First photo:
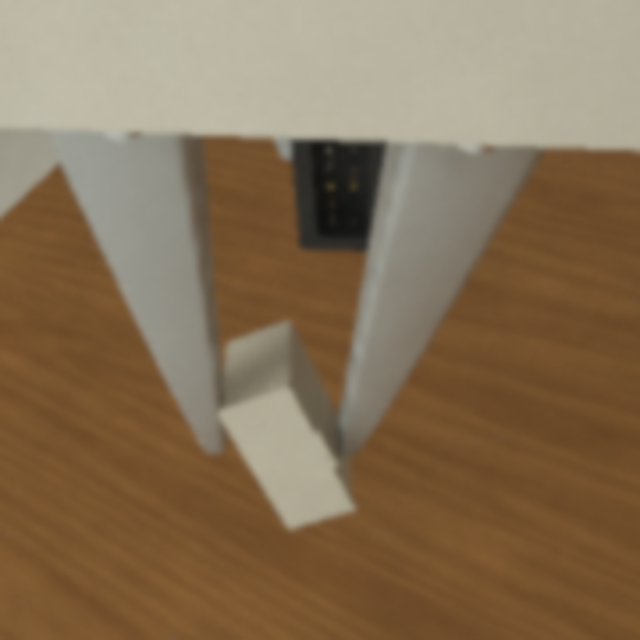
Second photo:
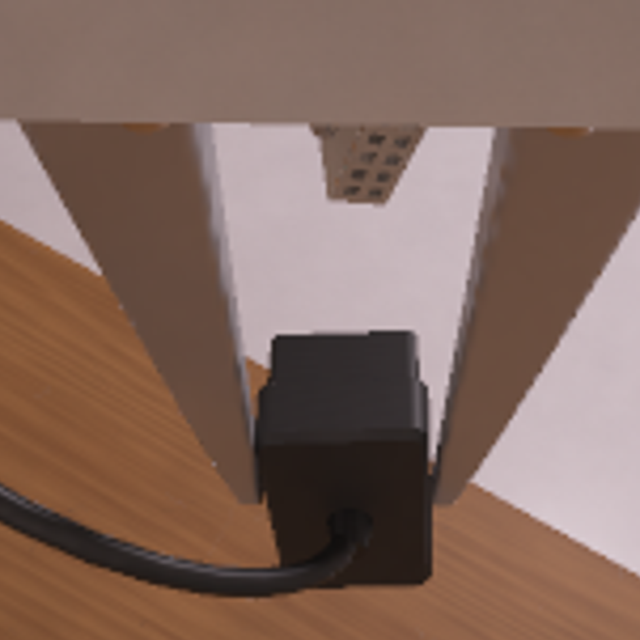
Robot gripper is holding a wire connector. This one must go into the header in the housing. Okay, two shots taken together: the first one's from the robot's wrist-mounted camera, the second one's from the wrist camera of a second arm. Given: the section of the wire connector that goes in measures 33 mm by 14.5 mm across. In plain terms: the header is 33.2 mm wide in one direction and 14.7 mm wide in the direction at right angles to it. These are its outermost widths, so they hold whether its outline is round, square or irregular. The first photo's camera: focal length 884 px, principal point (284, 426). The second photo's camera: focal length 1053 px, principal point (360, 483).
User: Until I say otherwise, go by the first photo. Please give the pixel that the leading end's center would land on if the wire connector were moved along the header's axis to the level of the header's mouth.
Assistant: (319, 176)
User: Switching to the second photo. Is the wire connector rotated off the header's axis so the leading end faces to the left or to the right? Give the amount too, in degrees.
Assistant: right, 8°
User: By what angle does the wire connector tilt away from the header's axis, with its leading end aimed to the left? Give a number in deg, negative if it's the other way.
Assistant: -8
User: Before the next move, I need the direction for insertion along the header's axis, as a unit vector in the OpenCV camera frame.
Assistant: [-0.01, 0.80, -0.60]
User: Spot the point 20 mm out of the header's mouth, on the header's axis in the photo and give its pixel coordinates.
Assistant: (353, 338)
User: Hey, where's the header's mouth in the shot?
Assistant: (351, 415)
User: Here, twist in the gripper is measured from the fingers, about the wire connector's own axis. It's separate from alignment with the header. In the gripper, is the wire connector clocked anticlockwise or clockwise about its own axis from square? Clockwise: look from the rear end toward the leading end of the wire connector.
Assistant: anticlockwise
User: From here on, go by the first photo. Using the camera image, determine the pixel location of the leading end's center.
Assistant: (289, 388)
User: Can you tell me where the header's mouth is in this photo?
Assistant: (341, 191)
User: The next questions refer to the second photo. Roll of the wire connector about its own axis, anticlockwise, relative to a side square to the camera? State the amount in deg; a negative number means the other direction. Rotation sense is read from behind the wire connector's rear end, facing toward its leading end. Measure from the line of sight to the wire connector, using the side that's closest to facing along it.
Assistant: 25
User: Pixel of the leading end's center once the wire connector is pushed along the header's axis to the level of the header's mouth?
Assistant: (380, 396)
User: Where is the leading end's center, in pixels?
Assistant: (379, 158)
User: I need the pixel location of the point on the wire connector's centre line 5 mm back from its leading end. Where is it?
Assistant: (376, 140)
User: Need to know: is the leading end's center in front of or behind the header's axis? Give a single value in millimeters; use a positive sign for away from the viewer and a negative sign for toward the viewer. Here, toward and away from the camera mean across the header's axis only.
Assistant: -5.5
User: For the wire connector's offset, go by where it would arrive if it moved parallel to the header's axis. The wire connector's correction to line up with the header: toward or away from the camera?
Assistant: Away
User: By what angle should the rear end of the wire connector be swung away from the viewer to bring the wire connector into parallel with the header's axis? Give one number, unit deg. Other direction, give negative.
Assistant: 16
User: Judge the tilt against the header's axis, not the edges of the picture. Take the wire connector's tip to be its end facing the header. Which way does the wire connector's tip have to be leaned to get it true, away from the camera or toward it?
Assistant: Toward
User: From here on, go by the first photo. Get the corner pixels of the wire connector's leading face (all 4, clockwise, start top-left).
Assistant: (227, 341), (290, 318), (347, 431), (289, 450)
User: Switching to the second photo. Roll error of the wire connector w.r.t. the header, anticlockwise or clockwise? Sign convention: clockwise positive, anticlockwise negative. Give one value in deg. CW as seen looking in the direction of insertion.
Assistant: -20
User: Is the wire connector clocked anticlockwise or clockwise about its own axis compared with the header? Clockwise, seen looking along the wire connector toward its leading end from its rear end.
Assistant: anticlockwise
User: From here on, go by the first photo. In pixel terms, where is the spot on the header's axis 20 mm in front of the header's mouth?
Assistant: (335, 244)
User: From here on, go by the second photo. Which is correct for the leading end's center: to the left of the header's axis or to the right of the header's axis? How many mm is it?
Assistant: right, 5.3 mm
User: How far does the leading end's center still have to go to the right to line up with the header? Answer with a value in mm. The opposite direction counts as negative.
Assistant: -5.3
